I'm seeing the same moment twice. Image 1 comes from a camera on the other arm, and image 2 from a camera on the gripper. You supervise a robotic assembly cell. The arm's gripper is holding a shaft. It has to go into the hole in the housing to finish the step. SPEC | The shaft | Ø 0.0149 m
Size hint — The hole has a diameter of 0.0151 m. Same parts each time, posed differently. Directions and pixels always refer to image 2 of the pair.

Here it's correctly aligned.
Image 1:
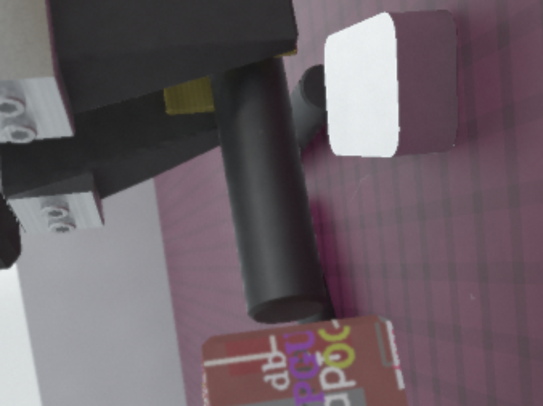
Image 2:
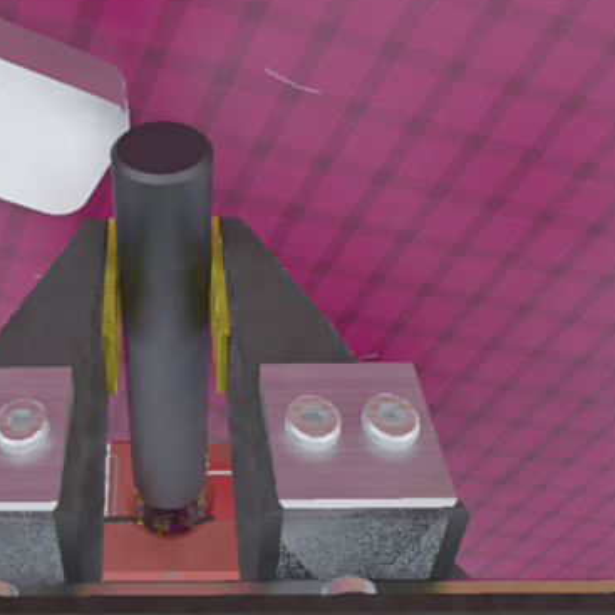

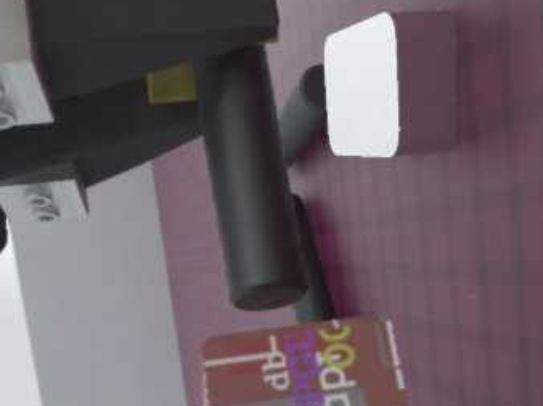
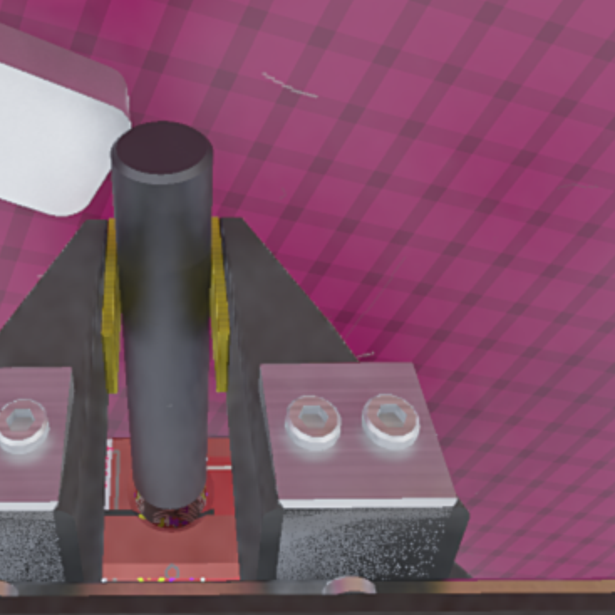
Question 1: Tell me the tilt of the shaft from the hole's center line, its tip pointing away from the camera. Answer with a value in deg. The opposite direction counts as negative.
0

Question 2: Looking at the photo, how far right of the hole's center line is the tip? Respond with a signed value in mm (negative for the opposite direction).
0

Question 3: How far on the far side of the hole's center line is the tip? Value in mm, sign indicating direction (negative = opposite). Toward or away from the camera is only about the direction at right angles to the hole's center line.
-3

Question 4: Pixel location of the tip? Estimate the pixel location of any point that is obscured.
(169, 475)

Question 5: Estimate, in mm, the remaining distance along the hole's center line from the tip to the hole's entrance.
10 mm

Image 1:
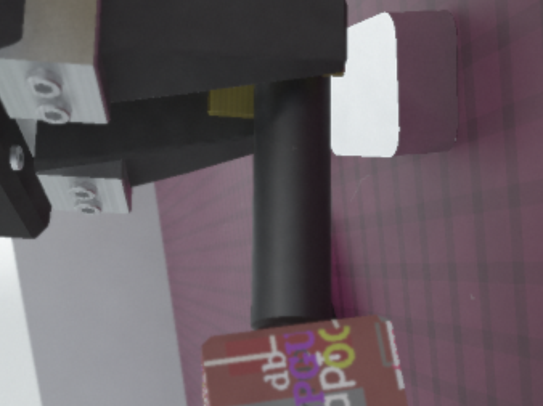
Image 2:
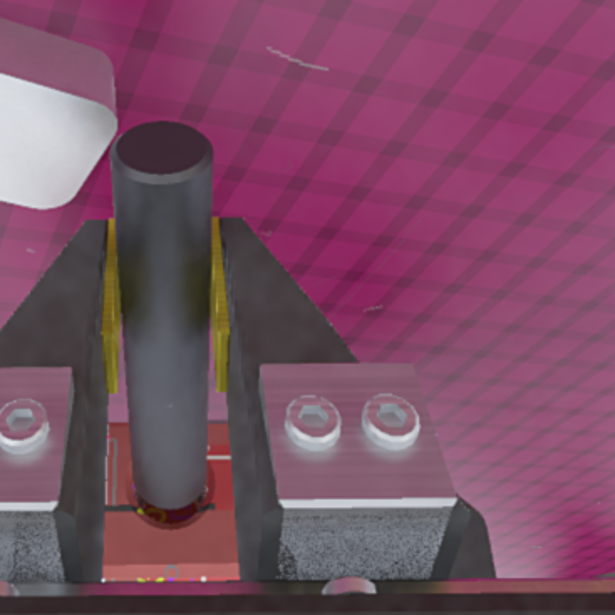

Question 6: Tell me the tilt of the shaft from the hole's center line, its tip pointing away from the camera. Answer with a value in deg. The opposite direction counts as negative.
-10

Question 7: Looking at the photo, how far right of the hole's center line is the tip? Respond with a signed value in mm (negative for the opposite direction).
0

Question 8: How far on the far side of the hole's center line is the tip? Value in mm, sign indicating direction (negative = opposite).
0

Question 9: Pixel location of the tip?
(169, 475)

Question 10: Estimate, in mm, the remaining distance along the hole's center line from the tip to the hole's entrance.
3 mm

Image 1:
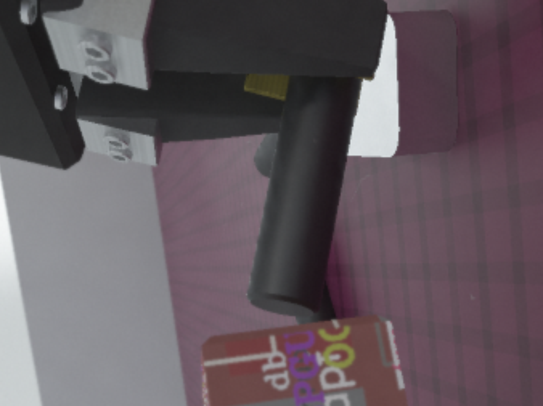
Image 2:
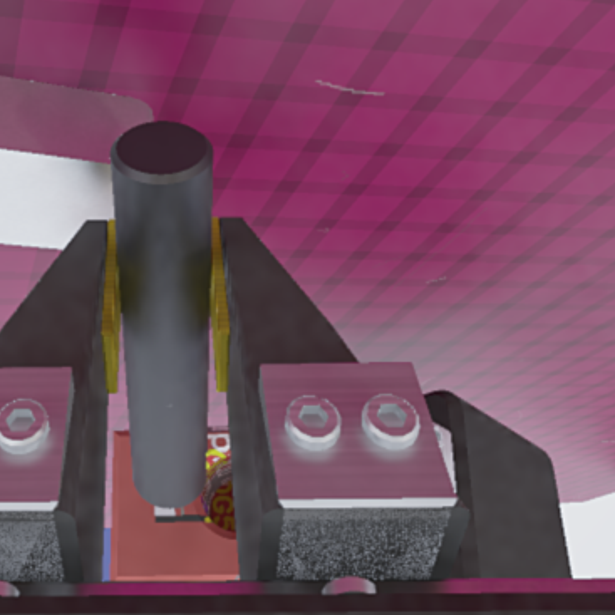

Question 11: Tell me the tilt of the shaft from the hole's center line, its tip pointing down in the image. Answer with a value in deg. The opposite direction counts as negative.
+19

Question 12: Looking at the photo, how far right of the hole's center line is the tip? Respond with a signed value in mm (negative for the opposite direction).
-12

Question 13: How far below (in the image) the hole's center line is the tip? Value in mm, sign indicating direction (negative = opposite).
-1

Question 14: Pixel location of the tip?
(169, 475)

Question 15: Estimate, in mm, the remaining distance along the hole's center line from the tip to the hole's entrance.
12 mm

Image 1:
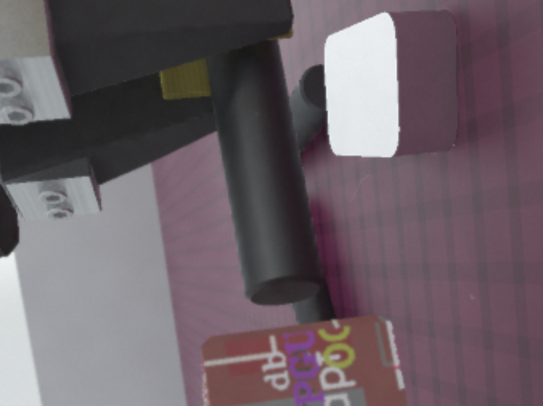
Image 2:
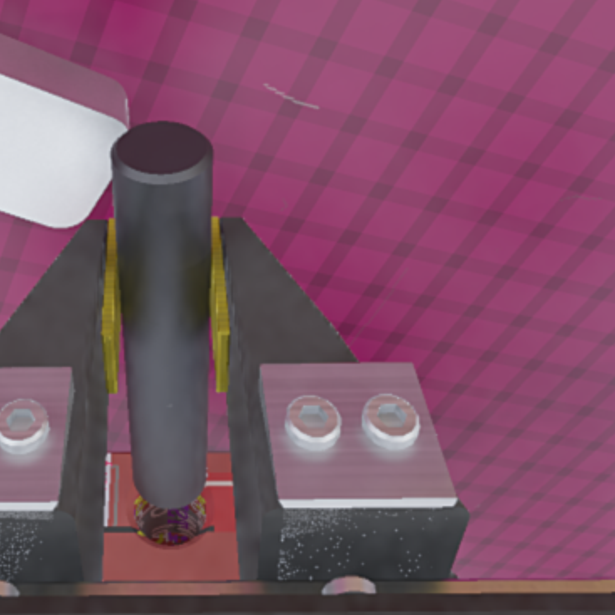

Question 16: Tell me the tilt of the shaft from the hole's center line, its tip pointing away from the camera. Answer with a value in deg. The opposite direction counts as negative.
0

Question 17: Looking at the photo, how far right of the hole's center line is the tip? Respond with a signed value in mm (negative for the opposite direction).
0

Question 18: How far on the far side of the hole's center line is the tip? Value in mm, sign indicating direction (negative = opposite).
0

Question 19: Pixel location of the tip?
(169, 475)

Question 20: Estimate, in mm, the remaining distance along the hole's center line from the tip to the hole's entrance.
10 mm
